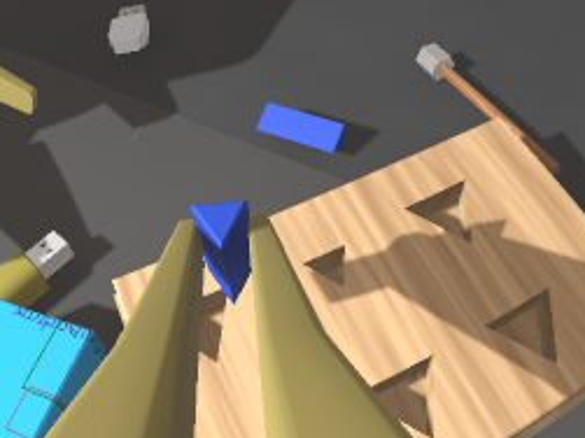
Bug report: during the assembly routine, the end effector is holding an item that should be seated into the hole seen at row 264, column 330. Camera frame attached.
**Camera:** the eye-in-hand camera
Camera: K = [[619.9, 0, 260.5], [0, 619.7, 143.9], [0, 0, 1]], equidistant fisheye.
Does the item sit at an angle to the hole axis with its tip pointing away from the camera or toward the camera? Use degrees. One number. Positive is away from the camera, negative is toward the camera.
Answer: 6

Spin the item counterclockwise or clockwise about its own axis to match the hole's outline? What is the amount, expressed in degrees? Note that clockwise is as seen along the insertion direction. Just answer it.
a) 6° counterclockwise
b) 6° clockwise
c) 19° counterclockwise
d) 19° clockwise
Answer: c

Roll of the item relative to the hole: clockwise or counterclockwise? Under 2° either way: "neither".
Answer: Clockwise

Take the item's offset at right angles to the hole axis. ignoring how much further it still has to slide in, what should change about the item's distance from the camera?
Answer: make it farther

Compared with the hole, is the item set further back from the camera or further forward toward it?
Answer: Further forward

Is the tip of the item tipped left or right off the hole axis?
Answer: Left

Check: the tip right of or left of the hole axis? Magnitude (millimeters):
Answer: Left, 22.0 mm

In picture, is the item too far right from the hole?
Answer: No
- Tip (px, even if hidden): (232, 280)
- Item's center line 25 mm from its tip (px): (221, 227)
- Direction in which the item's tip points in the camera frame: [0.03, 0.56, 0.83]
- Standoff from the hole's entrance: 15.7 mm
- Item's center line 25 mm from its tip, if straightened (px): (215, 215)
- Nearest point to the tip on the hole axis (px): (331, 230)
